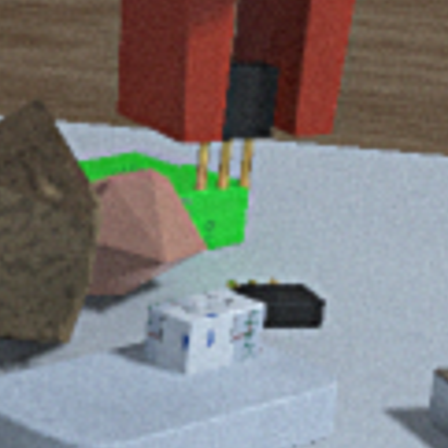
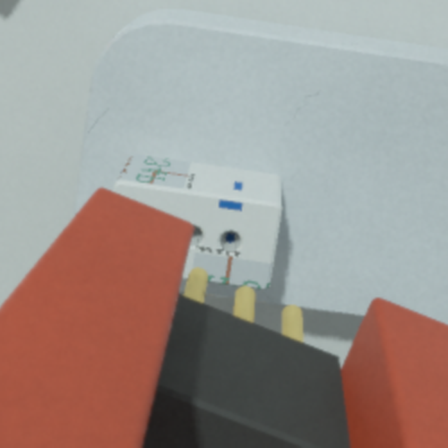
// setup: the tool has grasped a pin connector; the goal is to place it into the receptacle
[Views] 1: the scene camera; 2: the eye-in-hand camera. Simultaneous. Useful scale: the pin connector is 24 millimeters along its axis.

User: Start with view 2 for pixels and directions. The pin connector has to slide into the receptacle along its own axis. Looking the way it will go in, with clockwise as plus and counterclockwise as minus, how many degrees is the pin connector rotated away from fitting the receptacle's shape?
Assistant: +14°
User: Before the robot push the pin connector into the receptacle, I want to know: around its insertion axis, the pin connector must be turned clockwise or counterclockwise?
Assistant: Counterclockwise
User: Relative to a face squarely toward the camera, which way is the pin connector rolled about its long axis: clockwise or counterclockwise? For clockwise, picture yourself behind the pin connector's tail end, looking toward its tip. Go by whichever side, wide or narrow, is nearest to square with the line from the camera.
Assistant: Clockwise
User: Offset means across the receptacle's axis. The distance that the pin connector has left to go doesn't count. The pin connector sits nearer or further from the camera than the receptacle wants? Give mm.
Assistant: Nearer, 6.9 mm.
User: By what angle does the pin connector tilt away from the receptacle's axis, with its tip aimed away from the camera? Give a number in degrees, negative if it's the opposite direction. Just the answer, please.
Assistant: 0
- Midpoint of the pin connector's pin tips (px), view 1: x=222, y=187
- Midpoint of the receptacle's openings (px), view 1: x=207, y=304
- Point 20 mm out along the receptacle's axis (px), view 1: x=217, y=206
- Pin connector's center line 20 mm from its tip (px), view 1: x=233, y=84
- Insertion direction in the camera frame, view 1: [-0.07, 0.92, 0.39]
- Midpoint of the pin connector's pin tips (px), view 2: x=245, y=295
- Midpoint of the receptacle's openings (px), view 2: x=192, y=236
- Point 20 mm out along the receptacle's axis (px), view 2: x=173, y=316
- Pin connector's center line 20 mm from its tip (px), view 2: x=234, y=426
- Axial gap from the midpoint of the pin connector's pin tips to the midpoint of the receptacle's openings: 26.4 mm
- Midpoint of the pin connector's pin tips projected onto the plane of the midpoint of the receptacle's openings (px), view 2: x=252, y=195
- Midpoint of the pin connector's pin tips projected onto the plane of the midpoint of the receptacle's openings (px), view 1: x=208, y=319
